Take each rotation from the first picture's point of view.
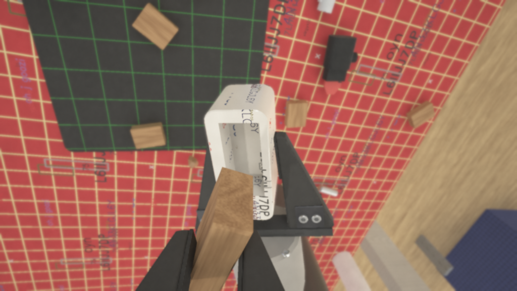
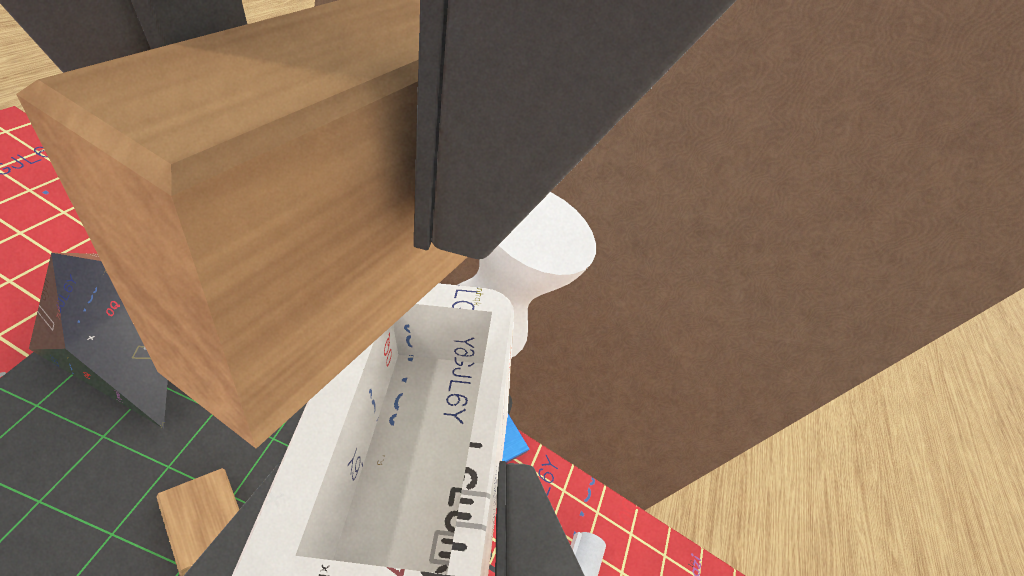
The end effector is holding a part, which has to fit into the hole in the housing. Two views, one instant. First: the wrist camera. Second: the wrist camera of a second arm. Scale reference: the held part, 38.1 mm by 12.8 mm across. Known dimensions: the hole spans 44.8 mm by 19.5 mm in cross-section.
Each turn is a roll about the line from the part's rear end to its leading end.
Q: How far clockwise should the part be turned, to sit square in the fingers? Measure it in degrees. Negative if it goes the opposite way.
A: -21.4

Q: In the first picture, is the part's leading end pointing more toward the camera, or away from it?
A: Away
